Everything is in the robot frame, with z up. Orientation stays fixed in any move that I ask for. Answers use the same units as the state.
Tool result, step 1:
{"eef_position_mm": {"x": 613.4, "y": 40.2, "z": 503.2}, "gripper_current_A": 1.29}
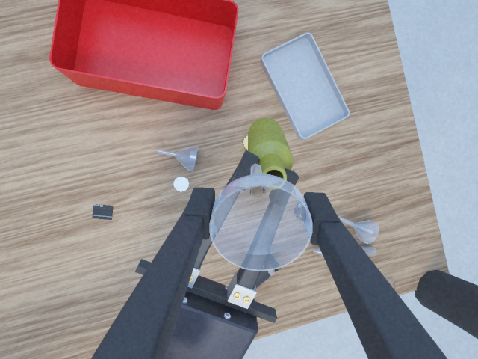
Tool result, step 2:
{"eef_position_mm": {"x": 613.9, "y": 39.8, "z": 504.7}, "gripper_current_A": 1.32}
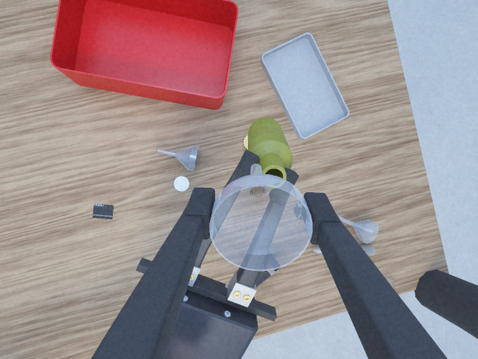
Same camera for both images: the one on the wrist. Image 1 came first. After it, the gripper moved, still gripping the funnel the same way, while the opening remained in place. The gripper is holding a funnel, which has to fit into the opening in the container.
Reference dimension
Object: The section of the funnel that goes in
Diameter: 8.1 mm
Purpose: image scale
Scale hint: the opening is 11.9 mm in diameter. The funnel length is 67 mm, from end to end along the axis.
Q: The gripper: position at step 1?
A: {"x": 613.4, "y": 40.2, "z": 503.2}
